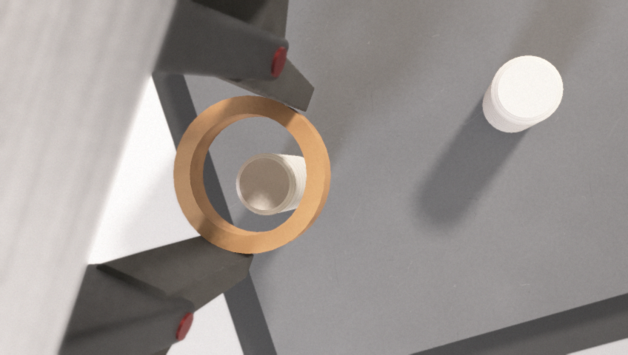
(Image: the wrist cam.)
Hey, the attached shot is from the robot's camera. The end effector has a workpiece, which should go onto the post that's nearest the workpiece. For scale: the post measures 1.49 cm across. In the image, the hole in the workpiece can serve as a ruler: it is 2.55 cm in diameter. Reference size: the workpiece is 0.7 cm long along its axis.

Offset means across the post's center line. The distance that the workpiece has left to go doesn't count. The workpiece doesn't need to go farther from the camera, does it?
Yes, it does.
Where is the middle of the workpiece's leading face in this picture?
(257, 174)
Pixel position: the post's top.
(264, 184)
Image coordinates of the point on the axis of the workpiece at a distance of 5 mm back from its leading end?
(250, 174)
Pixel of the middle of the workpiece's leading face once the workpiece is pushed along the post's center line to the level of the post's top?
(268, 174)
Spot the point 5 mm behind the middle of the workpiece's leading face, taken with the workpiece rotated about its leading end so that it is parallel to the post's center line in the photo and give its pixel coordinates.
(250, 174)
